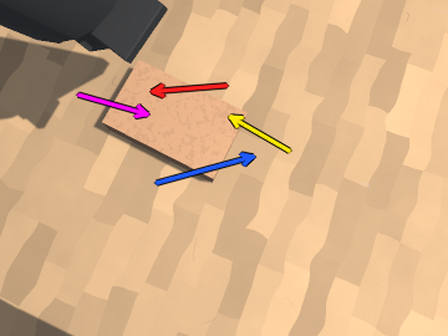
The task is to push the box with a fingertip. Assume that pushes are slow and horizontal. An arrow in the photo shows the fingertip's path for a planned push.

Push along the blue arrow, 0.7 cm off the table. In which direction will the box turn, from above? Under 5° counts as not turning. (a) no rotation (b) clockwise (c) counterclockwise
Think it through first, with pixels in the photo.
The push goes from (157, 182) to (252, 156).
In the photo, it goes mostly right.
The center of mass is at (175, 121).
The push's line passes below the center of mass.
Pushing right, below the center of mass, turns it counterclockwise.
Answer: c
